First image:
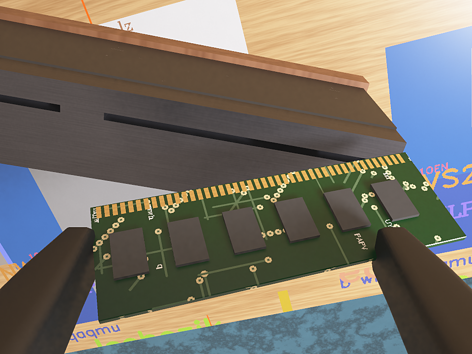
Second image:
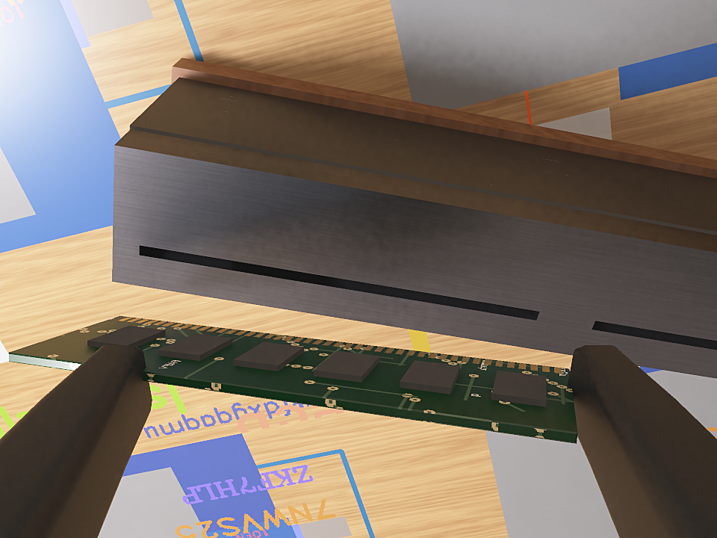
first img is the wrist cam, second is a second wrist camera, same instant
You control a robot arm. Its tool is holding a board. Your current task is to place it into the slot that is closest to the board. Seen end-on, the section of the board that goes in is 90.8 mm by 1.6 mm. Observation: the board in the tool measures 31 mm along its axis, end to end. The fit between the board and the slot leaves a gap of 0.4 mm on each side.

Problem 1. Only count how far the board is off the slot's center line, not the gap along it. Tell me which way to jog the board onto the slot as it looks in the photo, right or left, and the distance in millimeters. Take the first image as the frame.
Left, 3.2 millimeters

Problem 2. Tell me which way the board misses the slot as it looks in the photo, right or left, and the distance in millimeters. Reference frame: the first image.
Right, 3.2 millimeters

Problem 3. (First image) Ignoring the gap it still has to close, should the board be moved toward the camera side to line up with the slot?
Yes

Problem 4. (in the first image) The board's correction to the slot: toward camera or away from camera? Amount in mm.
Toward camera, 1.0 mm.

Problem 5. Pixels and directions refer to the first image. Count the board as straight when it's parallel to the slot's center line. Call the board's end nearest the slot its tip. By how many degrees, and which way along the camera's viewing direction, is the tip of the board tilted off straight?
22° toward the camera

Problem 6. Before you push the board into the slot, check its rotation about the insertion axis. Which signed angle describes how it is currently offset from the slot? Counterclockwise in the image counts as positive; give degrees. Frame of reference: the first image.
+11°

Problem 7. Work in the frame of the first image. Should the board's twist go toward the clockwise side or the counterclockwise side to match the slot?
clockwise

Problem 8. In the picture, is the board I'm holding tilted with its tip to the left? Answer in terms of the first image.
Yes

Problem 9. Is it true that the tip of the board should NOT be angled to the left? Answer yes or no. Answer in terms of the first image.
yes
